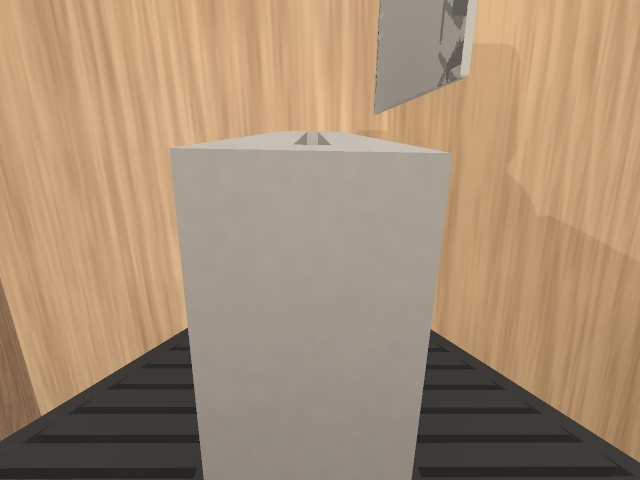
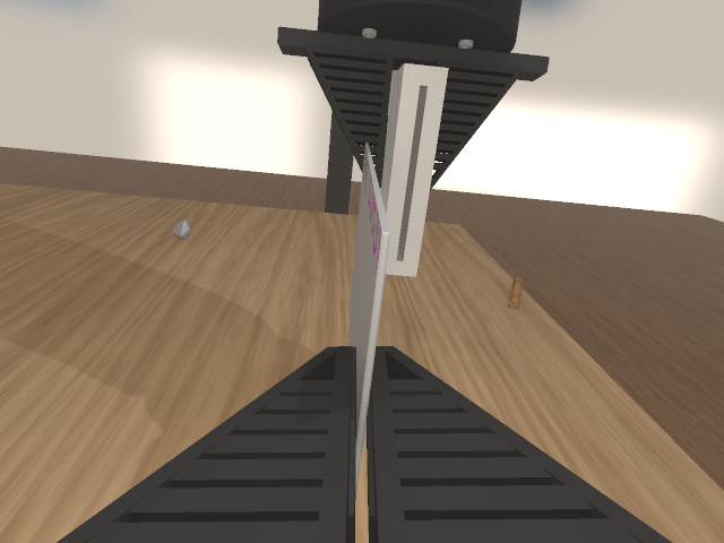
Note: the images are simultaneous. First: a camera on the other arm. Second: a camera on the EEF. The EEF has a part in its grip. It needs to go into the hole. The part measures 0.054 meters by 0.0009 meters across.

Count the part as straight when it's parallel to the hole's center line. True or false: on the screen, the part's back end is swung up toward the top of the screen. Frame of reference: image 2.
False
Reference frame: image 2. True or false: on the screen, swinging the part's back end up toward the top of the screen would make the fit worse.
False
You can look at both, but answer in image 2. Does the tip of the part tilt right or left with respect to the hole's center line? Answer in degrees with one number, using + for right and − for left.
0
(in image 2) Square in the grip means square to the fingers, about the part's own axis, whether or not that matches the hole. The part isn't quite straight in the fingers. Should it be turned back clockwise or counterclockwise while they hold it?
It should be turned back counterclockwise, 6 degrees.
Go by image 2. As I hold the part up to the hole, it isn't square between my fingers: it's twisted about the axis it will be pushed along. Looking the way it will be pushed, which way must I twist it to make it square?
Counterclockwise
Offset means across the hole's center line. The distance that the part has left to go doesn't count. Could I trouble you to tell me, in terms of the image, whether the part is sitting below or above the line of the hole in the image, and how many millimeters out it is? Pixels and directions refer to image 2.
Below, 15 mm
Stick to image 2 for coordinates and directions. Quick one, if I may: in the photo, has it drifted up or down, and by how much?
Down, 15 mm
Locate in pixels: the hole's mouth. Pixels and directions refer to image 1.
(312, 134)
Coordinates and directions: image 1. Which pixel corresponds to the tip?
(401, 103)
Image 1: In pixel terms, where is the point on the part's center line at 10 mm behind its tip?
(405, 39)
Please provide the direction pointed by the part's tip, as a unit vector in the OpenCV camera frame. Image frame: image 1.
[-0.02, 0.96, 0.26]
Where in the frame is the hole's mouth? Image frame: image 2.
(410, 180)
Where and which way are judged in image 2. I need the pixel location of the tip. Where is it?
(358, 229)
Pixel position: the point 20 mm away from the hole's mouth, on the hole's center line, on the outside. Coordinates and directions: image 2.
(420, 191)
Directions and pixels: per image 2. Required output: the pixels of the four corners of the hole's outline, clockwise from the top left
(419, 85), (427, 86), (403, 261), (396, 260)
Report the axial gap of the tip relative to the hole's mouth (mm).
5 mm
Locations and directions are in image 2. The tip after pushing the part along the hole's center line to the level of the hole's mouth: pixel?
(358, 225)
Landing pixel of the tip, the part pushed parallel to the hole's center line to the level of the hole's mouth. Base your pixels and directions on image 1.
(398, 134)
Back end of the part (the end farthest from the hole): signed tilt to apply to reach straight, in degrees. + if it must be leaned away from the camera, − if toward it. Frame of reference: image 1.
-2°
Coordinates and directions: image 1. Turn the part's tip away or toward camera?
away
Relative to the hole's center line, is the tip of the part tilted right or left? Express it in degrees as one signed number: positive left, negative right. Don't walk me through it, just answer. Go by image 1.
0
